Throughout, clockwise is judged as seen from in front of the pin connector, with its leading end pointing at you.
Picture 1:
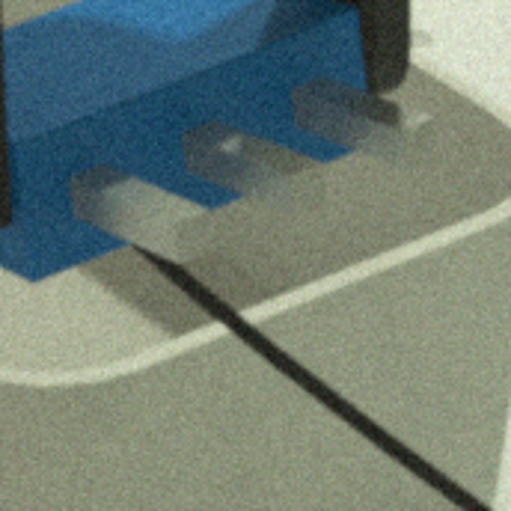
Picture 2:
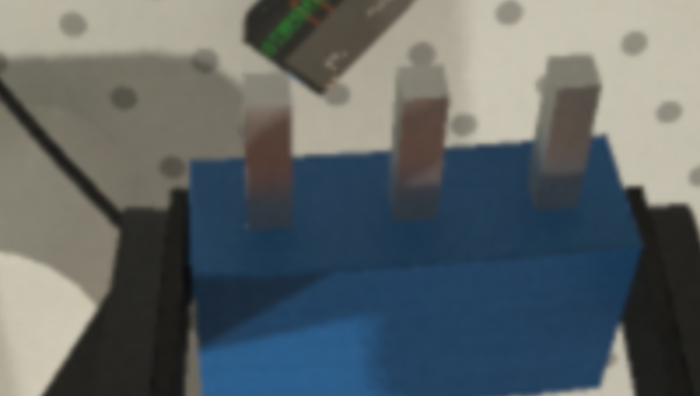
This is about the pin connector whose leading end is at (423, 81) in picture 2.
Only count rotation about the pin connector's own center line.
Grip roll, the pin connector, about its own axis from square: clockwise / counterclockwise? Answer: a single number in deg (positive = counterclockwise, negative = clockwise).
+5
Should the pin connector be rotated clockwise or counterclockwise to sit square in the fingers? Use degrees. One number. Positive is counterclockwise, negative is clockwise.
-5
